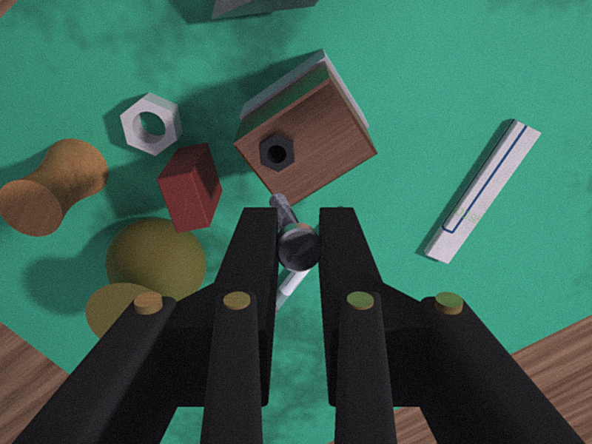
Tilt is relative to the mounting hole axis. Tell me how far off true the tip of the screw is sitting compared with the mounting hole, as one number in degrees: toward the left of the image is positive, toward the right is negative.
8°
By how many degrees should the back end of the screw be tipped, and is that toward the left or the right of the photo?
8°, toward the left.
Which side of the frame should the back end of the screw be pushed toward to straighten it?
Left
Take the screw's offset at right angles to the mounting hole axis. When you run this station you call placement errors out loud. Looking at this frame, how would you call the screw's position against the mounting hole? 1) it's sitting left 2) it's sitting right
2
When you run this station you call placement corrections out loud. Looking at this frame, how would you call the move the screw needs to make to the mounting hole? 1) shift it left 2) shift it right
1
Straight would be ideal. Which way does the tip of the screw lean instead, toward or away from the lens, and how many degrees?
Away from the lens, 11°
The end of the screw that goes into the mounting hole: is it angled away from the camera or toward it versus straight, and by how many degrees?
Away from the camera, 11°
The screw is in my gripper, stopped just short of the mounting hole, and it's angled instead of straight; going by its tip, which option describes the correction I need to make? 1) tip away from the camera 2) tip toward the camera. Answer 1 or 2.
2
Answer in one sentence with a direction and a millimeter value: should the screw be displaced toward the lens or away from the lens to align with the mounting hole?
It should be displaced 4.3 mm toward the lens.
